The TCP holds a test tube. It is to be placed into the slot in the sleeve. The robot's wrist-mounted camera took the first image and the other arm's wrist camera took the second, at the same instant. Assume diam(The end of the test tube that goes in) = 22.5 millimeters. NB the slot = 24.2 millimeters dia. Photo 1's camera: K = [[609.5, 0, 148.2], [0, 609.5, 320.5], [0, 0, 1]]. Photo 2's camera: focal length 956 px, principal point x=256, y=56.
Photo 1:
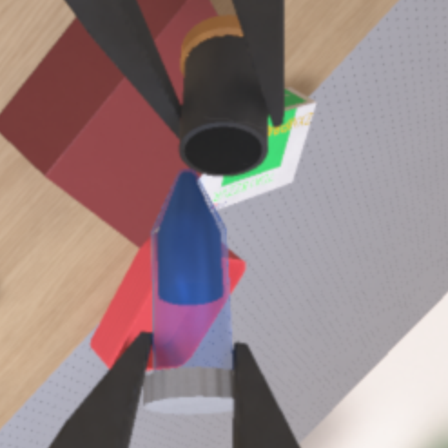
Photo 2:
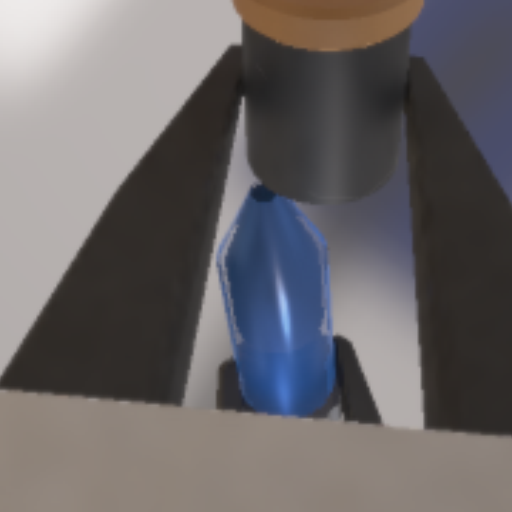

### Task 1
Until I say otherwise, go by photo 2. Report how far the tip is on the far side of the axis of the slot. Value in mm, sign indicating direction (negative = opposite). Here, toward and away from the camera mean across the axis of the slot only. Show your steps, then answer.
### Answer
Photo 2: tip at x=264, y=190, slot at x=322, y=149
Photo 1: tip at x=186, y=173, slot at x=223, y=151
Let g be the gap along the axis, d the offset away from photo 2's camera, and s the offset to the right in photo 2
s ≈ -10.6 mm
In photo 2 it looks 8.0 mm out along the axis: 0.73 g - 0.68 d - 0.03 s = 8.0
In photo 1 it looks 6.5 mm out along the axis: 0.8 g + 0.57 d - 0.15 s = 6.5
Solving: g = 8.0 mm, d = -2.7 mm
Answer: -2.7

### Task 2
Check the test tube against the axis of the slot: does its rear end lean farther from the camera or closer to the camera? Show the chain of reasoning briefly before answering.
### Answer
Tip at x=264, y=190
50 mm back along its center line: x=282, y=338
If it were straight, that would be at x=267, y=353
The difference has a component of 15.1 px farther from the camera
At about 3.88 px/mm, that's 15.1 / 3.88 = 3.9 mm
Its rear end leans asin(3.9 / 50) = 4° that way, so its tip points closer to the camera
Answer: farther

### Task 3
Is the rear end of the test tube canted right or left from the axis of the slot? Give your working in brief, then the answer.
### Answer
Tip at x=264, y=190
50 mm back along its center line: x=282, y=338
If it were straight, that would be at x=267, y=353
The difference has a component of 14.1 px right
At about 4.58 px/mm, that's 14.1 / 4.58 = 3.1 mm
Its rear end leans asin(3.1 / 50) = 4° that way, so its tip points left
Answer: right
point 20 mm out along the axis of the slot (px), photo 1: x=221, y=207
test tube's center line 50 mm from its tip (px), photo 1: x=191, y=327
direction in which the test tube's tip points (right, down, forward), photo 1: [-0.01, -0.95, 0.30]
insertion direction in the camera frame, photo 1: [0.07, -0.93, 0.35]
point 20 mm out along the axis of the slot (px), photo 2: x=319, y=225
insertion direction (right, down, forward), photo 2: [-0.02, -0.79, -0.61]
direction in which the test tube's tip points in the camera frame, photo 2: [-0.08, -0.74, -0.66]
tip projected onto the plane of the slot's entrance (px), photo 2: x=263, y=159
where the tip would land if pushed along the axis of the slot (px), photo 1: x=188, y=151

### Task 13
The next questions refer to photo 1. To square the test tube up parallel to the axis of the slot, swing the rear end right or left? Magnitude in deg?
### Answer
left, 5 degrees

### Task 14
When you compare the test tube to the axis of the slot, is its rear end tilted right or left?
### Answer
right
